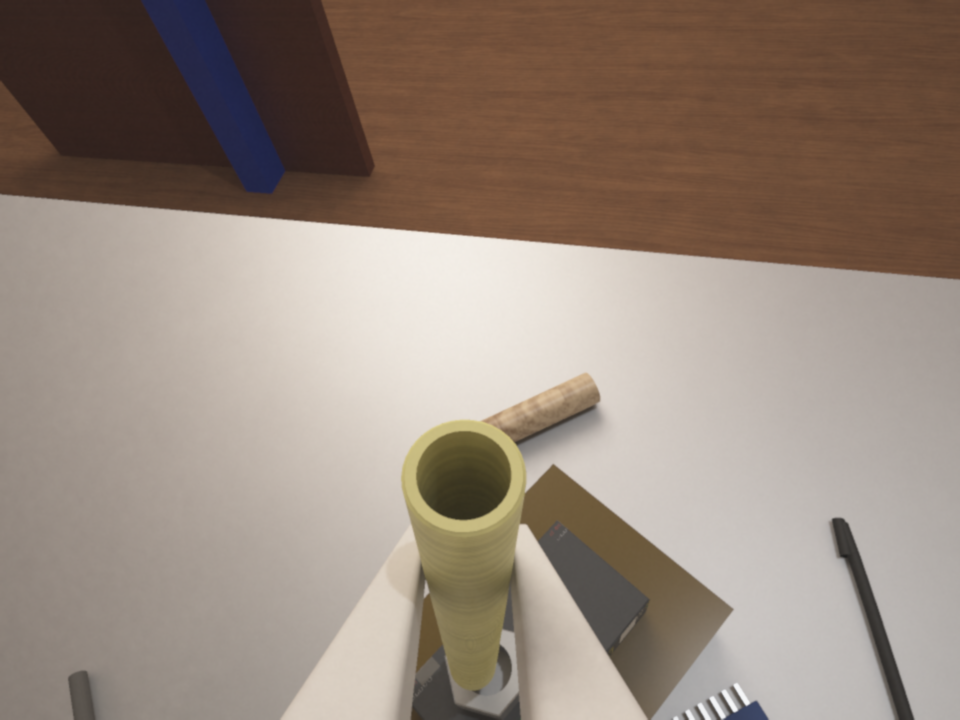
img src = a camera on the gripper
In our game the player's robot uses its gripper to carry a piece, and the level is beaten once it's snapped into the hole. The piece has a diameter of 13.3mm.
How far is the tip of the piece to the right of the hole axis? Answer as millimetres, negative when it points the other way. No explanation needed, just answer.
-2.8
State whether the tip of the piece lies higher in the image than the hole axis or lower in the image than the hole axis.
Lower
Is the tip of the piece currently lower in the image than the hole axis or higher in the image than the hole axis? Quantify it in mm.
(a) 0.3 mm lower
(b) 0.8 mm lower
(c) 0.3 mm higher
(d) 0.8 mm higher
b
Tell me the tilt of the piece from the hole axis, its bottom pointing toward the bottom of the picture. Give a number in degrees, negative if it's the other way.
-1
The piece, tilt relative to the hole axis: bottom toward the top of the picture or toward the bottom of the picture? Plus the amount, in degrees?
Up, 1 deg
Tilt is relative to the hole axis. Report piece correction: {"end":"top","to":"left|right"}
{"end":"top","to":"left"}
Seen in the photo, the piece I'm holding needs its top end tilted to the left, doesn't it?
Yes
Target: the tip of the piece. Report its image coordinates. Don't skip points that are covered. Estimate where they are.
(472, 664)
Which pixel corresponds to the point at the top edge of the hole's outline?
(486, 640)
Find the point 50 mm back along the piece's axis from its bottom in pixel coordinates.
(471, 632)
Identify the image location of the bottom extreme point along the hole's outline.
(486, 695)
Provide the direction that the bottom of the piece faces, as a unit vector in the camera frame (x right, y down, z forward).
[0.00, 0.54, 0.84]
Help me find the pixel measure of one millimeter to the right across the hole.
3.3
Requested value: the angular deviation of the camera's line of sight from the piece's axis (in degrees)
7 deg
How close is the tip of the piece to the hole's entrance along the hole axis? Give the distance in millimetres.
Hard to tell from nearly end-on: roughly 6 to 29 mm. A look from the side would help.
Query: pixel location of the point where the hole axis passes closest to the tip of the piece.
(482, 661)
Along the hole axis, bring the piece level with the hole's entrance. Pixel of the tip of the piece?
(477, 670)
